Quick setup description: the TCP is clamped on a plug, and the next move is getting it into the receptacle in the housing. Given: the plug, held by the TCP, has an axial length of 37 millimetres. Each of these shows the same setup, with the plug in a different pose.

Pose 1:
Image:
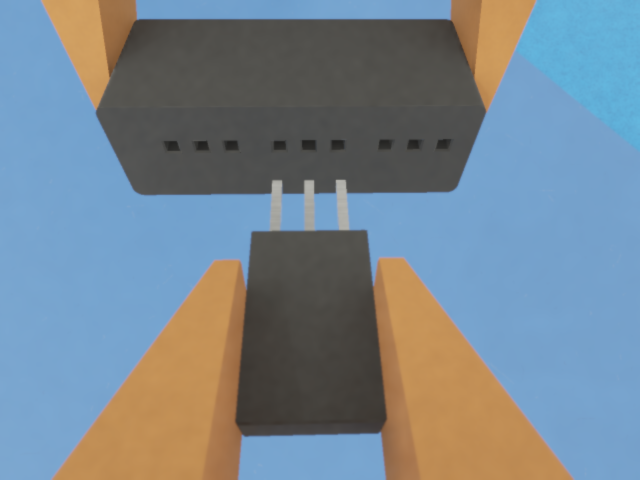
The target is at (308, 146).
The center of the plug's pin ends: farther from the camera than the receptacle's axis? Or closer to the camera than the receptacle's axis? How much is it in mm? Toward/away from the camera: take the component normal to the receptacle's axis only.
0.0 mm

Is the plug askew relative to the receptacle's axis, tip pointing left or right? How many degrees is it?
0°

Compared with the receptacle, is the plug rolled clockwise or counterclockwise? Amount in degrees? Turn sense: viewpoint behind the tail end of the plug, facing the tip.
0°

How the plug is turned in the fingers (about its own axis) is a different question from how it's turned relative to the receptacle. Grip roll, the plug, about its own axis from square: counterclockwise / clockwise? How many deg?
0°

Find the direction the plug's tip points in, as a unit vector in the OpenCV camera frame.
[-0.02, -0.81, 0.58]

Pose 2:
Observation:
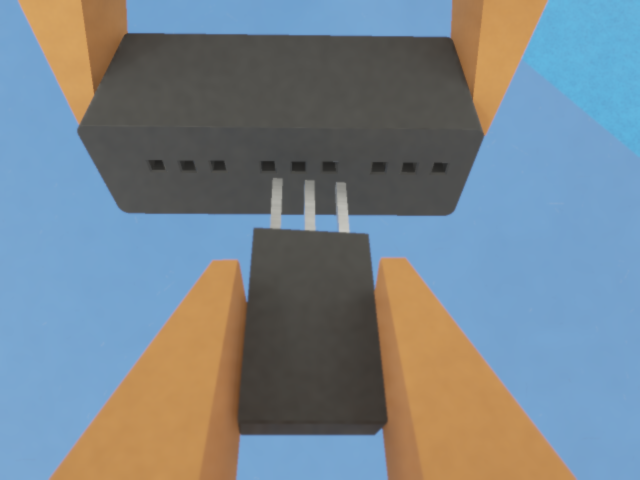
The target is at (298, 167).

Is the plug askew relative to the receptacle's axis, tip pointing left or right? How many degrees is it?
1° left

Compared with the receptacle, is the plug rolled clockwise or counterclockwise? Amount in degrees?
6° clockwise

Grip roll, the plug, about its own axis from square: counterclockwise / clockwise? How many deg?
6° clockwise

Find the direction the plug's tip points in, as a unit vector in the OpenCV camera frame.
[-0.02, -0.81, 0.58]

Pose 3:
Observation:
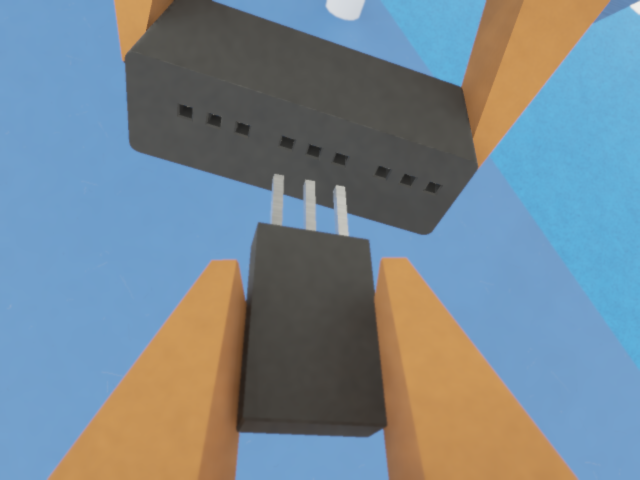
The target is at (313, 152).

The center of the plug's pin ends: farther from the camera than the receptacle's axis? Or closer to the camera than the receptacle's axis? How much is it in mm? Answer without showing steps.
2.1 mm closer

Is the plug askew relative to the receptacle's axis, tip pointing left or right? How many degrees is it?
9° left

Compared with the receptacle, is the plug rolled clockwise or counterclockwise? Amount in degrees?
0°

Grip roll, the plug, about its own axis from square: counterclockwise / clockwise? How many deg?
16° clockwise

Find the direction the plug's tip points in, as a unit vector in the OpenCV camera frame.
[-0.02, -0.81, 0.58]

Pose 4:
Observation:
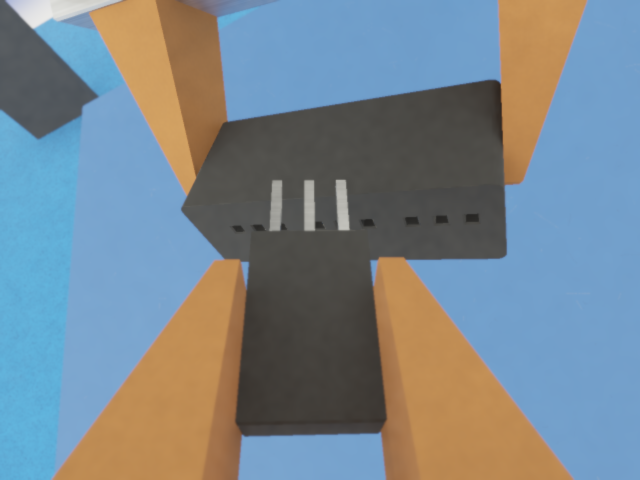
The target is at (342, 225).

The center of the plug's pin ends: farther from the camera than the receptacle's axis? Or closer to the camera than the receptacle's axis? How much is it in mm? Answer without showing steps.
13.4 mm closer

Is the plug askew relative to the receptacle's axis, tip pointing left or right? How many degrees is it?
13° left

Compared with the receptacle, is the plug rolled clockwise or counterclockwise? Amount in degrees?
21° clockwise

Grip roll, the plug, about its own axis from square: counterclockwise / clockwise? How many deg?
0°

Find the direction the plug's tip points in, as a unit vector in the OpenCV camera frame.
[-0.02, -0.81, 0.58]

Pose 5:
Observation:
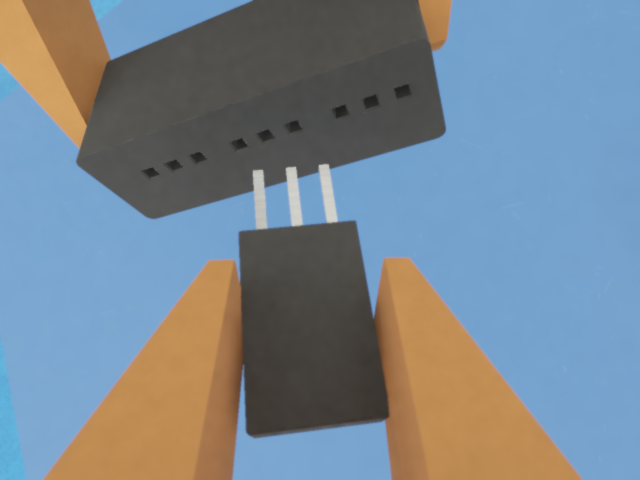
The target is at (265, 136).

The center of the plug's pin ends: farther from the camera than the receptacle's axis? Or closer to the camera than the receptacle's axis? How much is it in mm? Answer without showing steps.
1.9 mm closer

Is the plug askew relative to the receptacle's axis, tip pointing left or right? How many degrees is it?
4° left

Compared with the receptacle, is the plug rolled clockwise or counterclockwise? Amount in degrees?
22° clockwise

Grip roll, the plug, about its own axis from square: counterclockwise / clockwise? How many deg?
0°

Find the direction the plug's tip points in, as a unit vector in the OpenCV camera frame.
[-0.12, -0.88, 0.46]

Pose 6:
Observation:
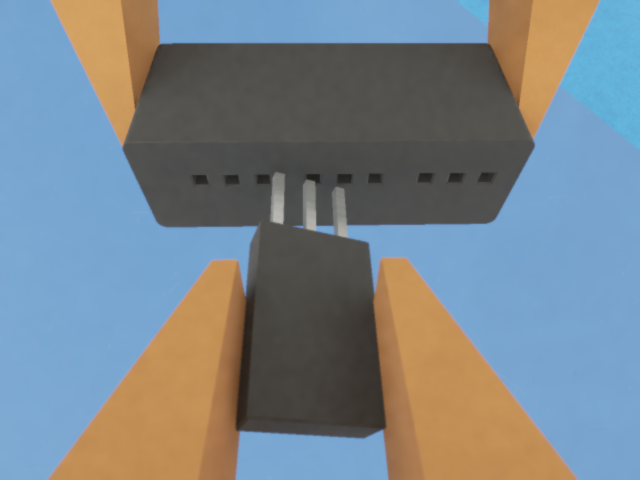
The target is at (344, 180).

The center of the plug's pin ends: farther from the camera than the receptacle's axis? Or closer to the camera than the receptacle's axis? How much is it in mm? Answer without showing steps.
0.8 mm closer

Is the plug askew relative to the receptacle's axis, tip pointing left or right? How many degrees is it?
0°

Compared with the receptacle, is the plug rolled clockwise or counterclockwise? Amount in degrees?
21° clockwise

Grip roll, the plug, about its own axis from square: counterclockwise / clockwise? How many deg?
21° clockwise

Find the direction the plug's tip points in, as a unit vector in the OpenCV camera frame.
[-0.02, -0.81, 0.58]

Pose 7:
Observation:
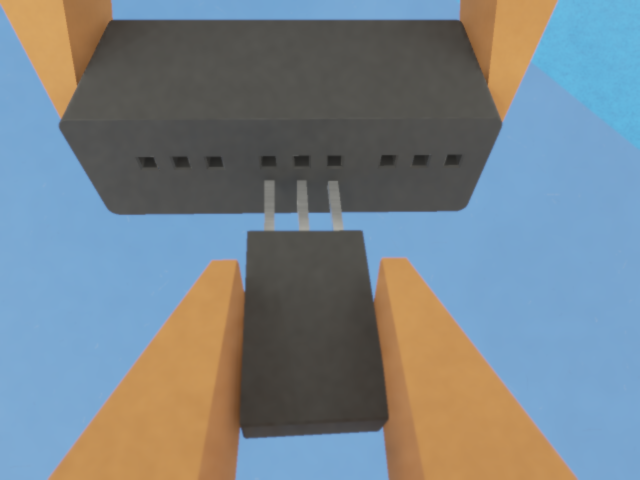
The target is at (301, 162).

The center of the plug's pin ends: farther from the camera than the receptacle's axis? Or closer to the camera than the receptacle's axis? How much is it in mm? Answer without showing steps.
4.4 mm farther

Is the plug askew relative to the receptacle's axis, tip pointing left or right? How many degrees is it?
3° left

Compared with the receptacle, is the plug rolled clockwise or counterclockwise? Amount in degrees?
4° clockwise

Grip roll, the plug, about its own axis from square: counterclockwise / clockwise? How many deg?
4° clockwise

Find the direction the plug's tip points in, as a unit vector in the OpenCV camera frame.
[-0.07, -0.81, 0.58]

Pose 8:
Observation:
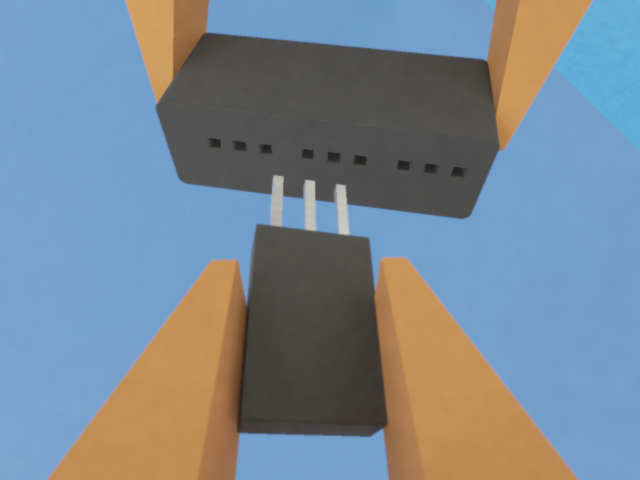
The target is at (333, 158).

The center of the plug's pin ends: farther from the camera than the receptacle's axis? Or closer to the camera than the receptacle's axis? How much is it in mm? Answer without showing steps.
5.7 mm closer

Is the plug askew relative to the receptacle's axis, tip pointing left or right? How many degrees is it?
11° left

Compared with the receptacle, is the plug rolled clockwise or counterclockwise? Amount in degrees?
13° clockwise

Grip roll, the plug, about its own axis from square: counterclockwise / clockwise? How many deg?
13° clockwise

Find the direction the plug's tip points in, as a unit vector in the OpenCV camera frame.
[-0.02, -0.81, 0.58]
